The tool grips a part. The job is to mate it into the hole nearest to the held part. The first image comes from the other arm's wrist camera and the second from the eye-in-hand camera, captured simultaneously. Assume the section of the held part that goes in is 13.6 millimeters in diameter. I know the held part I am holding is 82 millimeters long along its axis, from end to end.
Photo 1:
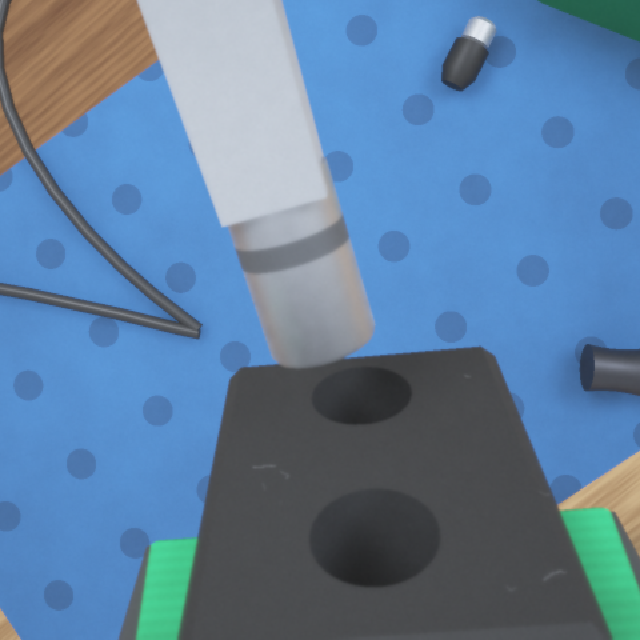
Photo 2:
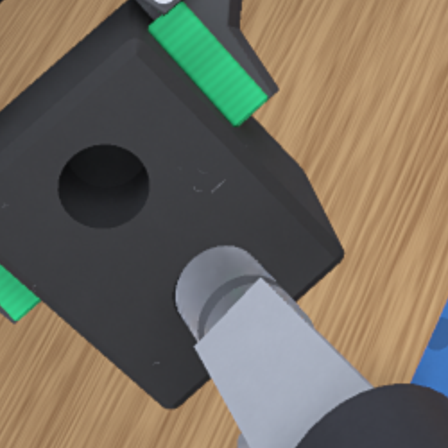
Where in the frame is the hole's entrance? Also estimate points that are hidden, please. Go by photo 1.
(361, 394)
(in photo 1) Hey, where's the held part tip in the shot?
(324, 342)
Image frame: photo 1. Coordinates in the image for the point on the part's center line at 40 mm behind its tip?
(224, 25)
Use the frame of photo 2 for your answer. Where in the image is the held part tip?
(218, 287)
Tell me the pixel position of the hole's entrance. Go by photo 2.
(216, 293)
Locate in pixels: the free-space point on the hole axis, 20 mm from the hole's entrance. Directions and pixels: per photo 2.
(227, 354)
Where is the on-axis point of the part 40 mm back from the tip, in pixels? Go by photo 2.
(320, 417)
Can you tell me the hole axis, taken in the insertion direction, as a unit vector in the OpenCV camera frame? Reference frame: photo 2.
[-0.23, -0.21, 0.95]
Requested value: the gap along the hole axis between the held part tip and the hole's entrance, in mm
12 mm
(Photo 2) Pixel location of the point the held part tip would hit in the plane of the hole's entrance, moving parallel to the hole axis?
(212, 256)
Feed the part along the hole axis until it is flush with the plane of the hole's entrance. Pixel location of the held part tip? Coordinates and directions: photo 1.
(333, 419)
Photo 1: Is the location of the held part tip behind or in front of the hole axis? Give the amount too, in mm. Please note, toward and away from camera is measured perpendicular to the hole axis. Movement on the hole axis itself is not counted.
In front, 5 mm
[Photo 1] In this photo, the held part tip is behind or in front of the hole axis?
In front
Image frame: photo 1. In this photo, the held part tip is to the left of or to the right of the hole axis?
Left
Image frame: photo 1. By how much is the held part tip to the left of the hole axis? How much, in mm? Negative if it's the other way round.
4
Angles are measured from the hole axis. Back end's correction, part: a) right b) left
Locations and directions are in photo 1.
a
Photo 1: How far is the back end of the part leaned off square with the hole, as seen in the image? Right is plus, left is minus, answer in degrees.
-10°
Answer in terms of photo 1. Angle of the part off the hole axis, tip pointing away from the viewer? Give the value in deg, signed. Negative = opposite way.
-7
